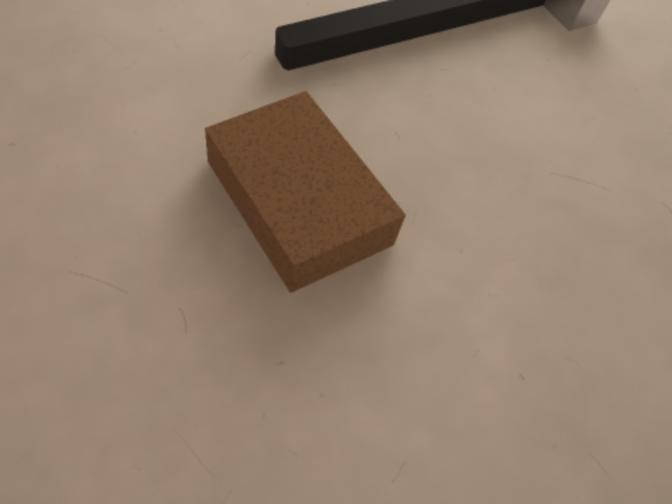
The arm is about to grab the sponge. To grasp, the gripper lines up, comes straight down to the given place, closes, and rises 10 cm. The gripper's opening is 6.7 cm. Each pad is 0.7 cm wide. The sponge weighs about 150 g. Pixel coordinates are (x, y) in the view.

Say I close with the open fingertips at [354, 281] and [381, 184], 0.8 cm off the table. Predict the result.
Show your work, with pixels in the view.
Way in: clear.
The fingers overlap it by 2.1 cm from their tips.
They meet a corner or a slope.
That's too steep for friction to hold.
Answer: It slips out as the fingers close.
